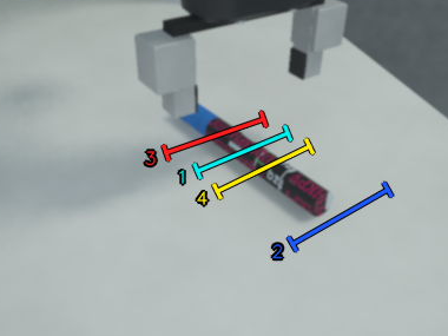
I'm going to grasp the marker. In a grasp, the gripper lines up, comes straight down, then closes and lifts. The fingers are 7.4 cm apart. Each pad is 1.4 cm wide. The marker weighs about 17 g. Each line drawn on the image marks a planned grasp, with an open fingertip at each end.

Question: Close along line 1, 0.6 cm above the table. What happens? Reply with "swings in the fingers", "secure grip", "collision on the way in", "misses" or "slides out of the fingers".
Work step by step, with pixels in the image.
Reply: Open fingertips: (197, 171) and (287, 133)
Way in: clear.
The fingers overlap it by 1.0 cm from their tips.
Width at the pads: 1.5 cm
Once gripped, the pads press on it head-on.
Weight: about 17 g
Center of mass: (242, 148), 0.2 cm horizontally from the middle of where it's gripped
The pads can hold that.
Answer: secure grip
